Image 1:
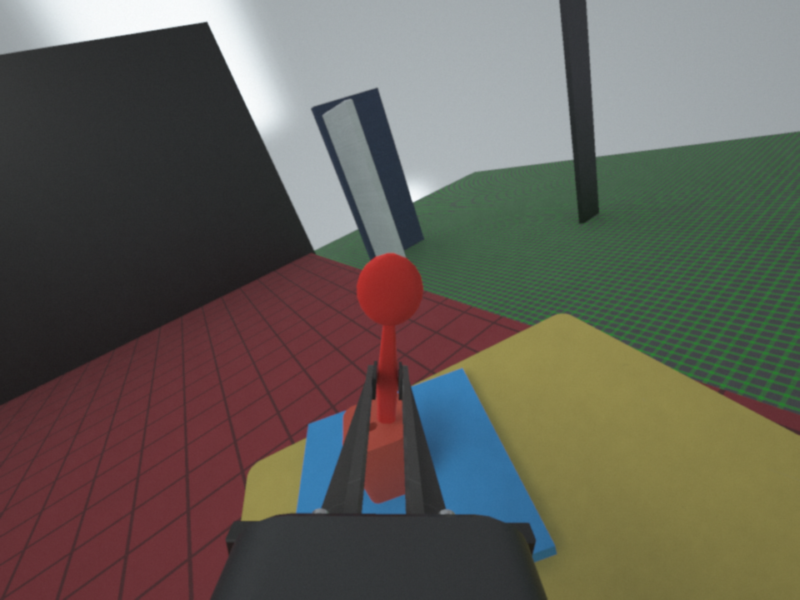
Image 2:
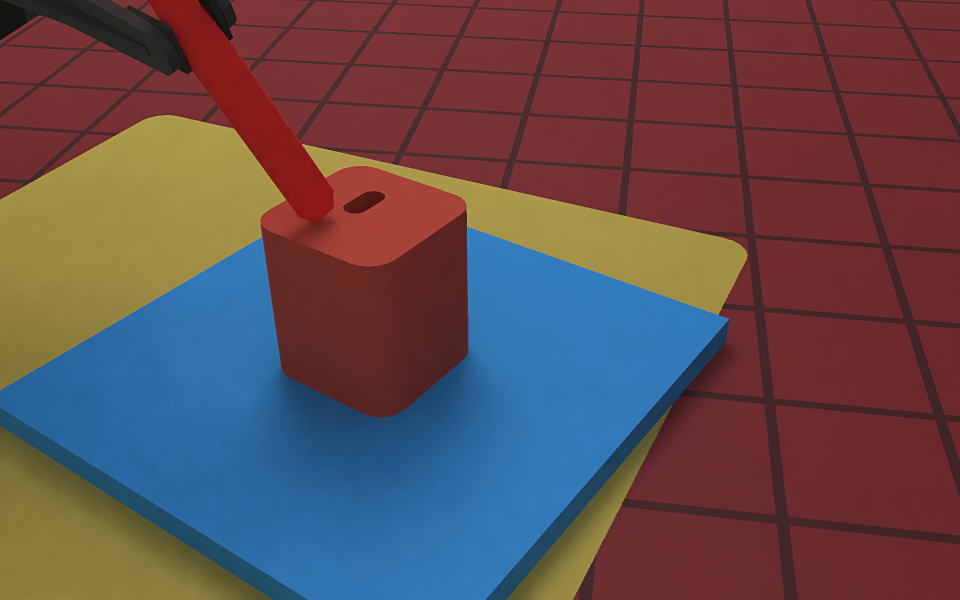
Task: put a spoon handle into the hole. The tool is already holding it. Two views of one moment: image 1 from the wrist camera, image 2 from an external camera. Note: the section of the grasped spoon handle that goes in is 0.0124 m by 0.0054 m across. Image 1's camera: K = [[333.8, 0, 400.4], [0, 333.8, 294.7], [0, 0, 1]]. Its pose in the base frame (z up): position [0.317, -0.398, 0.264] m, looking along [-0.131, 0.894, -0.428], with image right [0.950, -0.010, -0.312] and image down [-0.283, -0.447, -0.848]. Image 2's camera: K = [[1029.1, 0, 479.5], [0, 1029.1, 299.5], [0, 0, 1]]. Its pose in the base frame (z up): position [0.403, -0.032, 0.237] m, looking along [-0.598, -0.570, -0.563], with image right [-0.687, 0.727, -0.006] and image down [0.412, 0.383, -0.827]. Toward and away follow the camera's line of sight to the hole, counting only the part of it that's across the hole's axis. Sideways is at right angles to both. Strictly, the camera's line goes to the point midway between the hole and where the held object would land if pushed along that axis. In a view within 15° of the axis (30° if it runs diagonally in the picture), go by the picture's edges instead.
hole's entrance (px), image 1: (367, 428)
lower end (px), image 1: (386, 421)
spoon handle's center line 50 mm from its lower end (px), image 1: (387, 382)
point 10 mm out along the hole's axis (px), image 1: (362, 418)
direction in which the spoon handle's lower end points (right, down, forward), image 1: [-0.04, 0.71, 0.70]
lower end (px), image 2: (323, 213)
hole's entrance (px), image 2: (364, 202)
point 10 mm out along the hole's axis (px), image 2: (361, 170)
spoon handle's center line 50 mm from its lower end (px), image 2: (215, 61)
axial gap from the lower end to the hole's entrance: 2.0 mm
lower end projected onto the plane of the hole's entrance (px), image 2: (324, 220)
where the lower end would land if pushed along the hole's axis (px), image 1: (387, 423)
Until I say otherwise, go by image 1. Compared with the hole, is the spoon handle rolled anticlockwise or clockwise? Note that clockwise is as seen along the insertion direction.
clockwise
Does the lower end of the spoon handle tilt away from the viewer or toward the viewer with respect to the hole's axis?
away
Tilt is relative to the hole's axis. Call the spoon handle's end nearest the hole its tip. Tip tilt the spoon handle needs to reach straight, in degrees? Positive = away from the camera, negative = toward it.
-25°
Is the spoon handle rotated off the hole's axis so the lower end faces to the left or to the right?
left
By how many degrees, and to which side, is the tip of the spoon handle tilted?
11° to the left
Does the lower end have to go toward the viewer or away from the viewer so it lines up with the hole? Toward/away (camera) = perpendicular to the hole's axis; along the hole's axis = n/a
away
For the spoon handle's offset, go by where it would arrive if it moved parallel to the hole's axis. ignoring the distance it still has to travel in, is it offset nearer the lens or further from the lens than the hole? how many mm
nearer the lens, 5.9 mm
